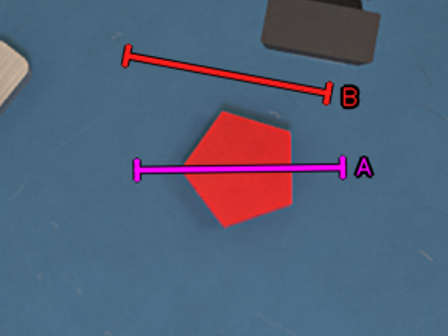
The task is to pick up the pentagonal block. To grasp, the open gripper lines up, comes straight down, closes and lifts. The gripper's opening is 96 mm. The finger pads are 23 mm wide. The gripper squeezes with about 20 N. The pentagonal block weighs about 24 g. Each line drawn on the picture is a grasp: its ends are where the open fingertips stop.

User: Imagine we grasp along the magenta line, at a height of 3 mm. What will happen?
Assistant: It's held firmly, and lifts cleanly.
